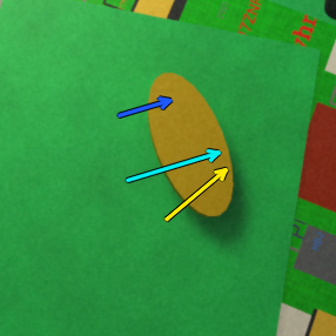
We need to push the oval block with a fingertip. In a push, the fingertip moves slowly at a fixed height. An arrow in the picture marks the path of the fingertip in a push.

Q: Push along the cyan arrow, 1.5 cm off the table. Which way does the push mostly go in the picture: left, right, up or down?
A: right

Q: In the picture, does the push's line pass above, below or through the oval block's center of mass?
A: Below it

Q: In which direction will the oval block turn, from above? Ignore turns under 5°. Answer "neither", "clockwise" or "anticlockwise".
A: anticlockwise
